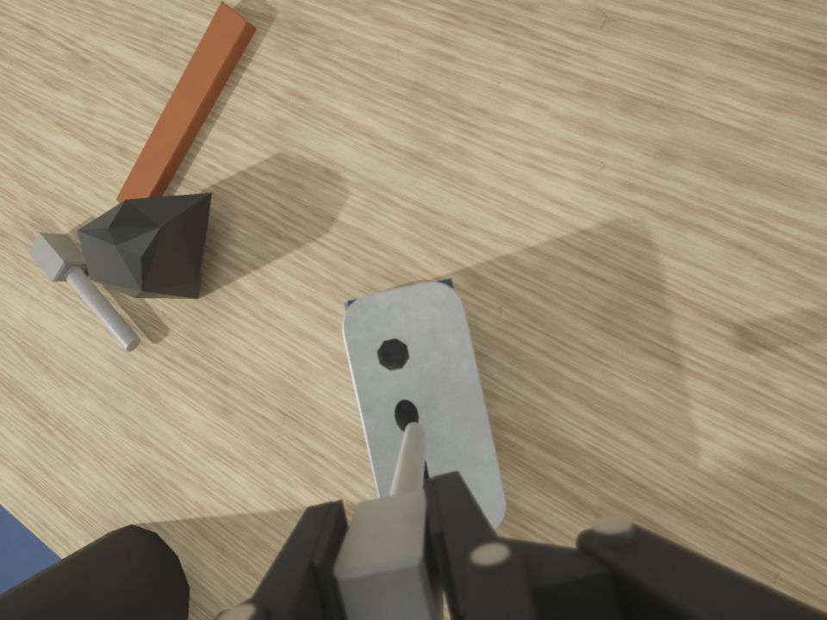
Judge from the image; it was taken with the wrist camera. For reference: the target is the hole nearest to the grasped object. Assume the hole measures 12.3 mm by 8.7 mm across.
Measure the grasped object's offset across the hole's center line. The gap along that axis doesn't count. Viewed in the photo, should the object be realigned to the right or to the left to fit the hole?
Left
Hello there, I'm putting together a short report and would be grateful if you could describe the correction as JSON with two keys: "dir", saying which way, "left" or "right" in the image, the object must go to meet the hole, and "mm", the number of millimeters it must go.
{"dir": "left", "mm": 3.3}
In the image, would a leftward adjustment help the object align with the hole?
Yes
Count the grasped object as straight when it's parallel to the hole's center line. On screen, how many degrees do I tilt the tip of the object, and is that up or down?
3°, down
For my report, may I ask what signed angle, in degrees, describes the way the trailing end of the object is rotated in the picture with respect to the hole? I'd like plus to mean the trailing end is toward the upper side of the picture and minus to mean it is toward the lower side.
-3°
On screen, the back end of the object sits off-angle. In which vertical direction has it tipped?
Down
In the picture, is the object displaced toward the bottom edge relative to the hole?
Yes
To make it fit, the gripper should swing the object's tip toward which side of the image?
Left
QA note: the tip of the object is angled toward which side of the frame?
Right
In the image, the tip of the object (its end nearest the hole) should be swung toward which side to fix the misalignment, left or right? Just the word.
left
